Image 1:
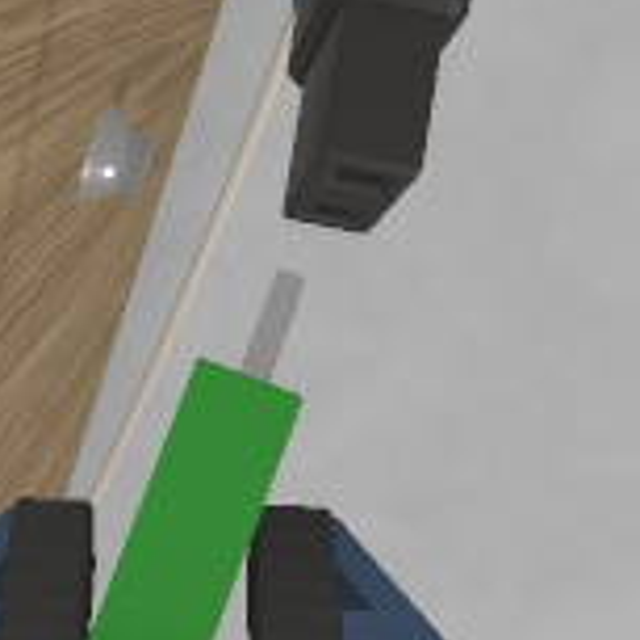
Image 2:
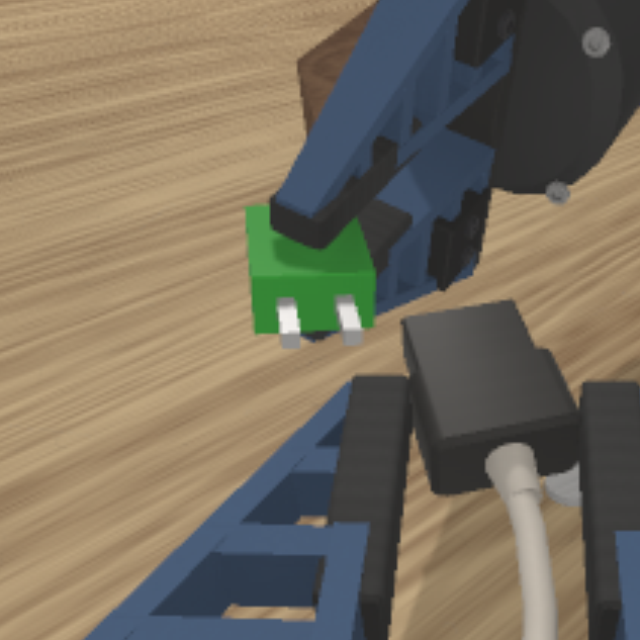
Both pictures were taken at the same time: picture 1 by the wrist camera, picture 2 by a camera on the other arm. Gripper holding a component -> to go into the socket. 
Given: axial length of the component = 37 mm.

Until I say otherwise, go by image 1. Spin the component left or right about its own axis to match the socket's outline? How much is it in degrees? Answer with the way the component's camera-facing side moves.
Right, 7°

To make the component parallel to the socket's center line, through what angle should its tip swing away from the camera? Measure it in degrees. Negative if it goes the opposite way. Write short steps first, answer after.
If it were straight, the component would be seen about 75° from end-on
It's seen about 73° from end-on
Its tail end leans 75 - 73 = 2° toward the camera, so its tip points away from the camera
=> -2

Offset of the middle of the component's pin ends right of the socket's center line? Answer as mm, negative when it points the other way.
-3.4

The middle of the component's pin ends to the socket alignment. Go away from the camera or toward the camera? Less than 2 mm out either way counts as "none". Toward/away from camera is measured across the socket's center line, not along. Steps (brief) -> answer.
Image 1: tip at (287, 291), socket at (346, 199)
Image 2: tip at (322, 339), socket at (457, 326)
Let g be the gap along the axis, d the offset away from image 1's camera, and s the offset to the right in image 1
s ≈ -3.4 mm
In image 1 it looks 8.3 mm out along the axis: 0.95 g + 0.33 d + 0.01 s = 8.3
In image 2 it looks -17.2 mm across the axis (right is positive): -0.91 d + 0.41 s = -17.2
Solving: g = 2.7 mm, d = 17.4 mm
=> Toward
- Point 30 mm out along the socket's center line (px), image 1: (280, 609)
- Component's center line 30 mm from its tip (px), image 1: (161, 619)
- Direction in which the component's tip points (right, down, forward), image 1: [0.36, -0.92, 0.13]
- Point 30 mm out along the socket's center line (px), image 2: (410, 203)
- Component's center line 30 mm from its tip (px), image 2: (303, 246)
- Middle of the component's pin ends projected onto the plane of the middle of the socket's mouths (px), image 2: (325, 353)
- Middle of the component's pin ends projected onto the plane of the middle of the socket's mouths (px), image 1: (292, 259)
